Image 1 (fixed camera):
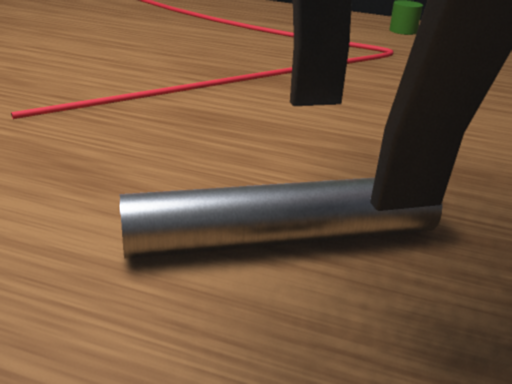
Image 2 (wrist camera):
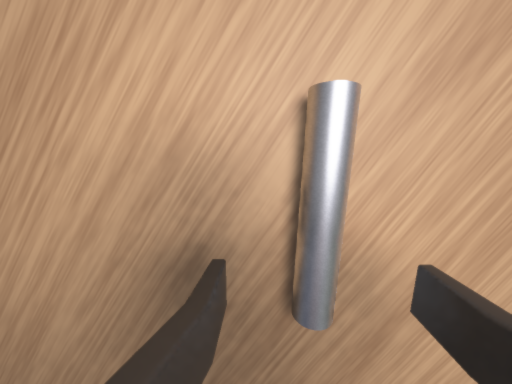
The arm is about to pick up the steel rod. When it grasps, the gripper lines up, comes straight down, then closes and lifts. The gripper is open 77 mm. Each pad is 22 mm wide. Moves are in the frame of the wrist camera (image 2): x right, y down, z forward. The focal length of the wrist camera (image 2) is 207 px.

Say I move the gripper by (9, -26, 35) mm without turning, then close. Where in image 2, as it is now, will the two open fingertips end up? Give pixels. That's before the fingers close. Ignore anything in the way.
(250, 213) and (382, 215)

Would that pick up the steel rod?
Yes

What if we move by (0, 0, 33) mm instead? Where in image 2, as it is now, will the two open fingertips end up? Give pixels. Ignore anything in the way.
(234, 258) and (369, 262)

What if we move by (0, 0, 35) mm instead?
(234, 257) and (367, 260)
